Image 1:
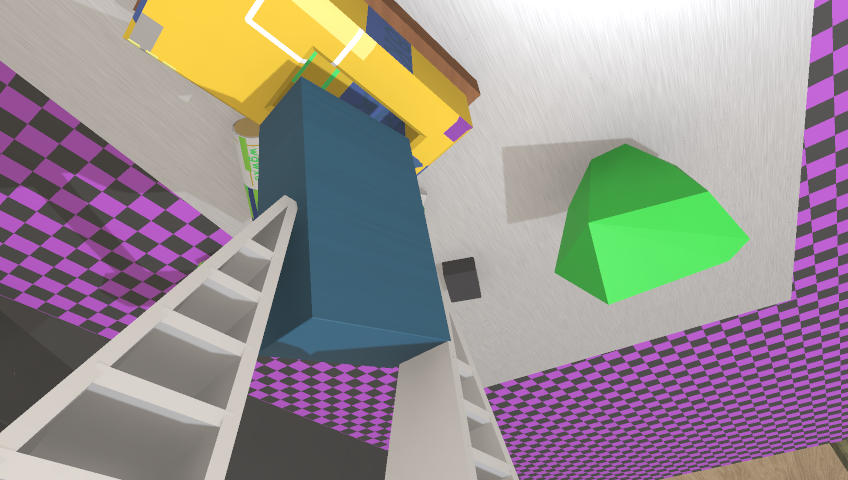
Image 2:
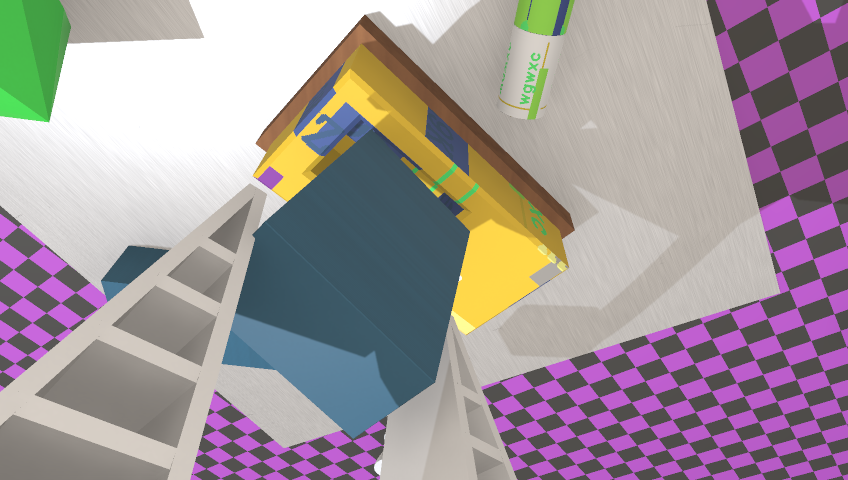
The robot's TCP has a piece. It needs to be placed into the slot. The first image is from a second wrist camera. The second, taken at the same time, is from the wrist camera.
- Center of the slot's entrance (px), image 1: (348, 123)
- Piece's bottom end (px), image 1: (338, 132)
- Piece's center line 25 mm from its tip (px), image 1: (343, 184)
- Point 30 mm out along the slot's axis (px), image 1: (342, 171)
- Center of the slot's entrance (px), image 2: (388, 193)
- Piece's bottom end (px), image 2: (395, 205)
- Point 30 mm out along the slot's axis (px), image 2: (378, 243)
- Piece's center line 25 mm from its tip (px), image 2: (378, 232)
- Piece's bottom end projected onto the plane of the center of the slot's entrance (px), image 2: (397, 194)
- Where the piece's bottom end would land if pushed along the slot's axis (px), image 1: (339, 122)

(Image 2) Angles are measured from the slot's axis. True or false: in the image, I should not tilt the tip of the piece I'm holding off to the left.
False

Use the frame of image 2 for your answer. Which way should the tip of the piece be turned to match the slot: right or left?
Left

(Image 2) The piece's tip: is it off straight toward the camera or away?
Away, by 11°.

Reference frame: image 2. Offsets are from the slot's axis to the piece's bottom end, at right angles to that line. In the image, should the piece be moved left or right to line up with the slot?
Left

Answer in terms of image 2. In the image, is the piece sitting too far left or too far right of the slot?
Right

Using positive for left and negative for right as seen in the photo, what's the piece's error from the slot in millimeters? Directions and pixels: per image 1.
+3 mm

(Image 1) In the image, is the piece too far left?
Yes
